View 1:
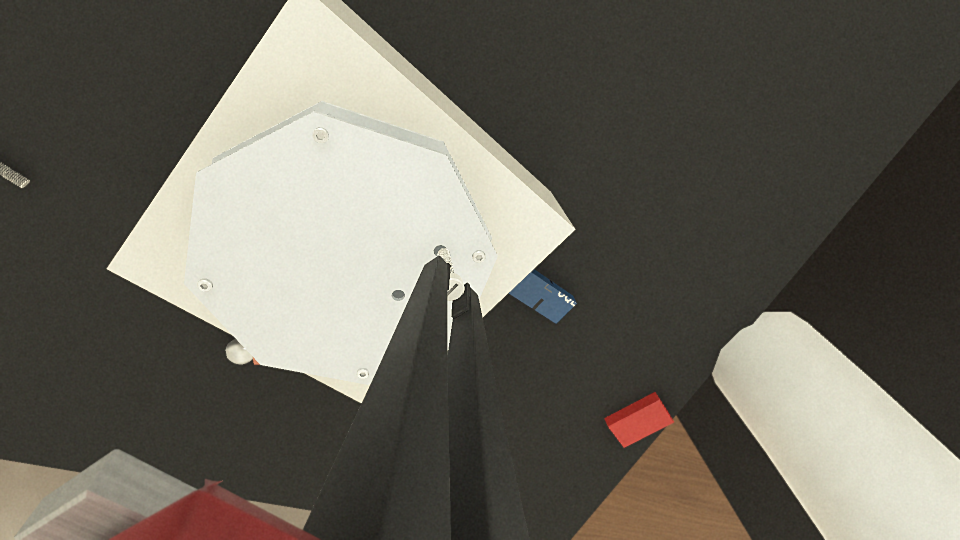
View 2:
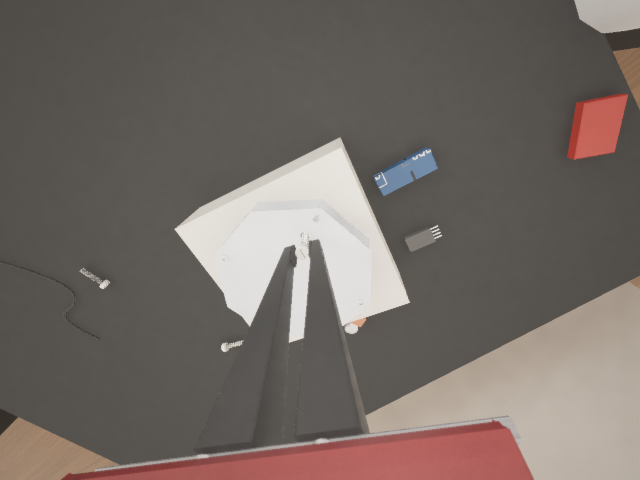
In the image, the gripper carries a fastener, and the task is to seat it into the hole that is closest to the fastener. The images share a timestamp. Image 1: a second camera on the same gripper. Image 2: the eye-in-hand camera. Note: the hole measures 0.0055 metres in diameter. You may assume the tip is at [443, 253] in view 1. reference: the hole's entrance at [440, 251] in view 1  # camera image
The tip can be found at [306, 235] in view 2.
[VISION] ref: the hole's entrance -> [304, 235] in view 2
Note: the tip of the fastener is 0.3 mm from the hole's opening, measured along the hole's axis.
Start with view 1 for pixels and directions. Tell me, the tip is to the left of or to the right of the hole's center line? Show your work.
Tip at [443, 253], hole at [440, 251]
Gap along the axis ≈ 0.3 mm
Pushed straight in, it lands at [443, 253]
Its miss has a component of 2.9 px to the right
Scale that way ≈ 2.51 px/mm
Offset = 2.9 / 2.51 = 1.2 mm
So: Right

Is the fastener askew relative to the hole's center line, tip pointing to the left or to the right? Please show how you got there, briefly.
Tip at [443, 253]
20 mm back along its center line: [449, 279]
If it were straight, that would be at [446, 279]
The difference has a component of 2.4 px to the right
At about 2.75 px/mm, that's 2.4 / 2.75 = 0.9 mm
Its back end leans asin(0.9 / 20) = 3° that way, so its tip points to the left
So: Left
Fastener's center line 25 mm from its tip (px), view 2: [303, 251]
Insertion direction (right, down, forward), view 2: [0.05, -0.46, 0.89]
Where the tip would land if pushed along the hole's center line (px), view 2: [306, 234]

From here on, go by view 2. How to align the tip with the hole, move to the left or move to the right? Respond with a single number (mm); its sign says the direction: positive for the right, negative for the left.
-1.1

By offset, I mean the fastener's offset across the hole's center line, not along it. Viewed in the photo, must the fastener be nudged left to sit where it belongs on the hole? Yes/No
Yes

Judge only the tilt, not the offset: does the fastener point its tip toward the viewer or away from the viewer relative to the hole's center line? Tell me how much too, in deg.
Away, 2 degrees

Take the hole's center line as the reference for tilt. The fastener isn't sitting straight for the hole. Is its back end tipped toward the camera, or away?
Toward
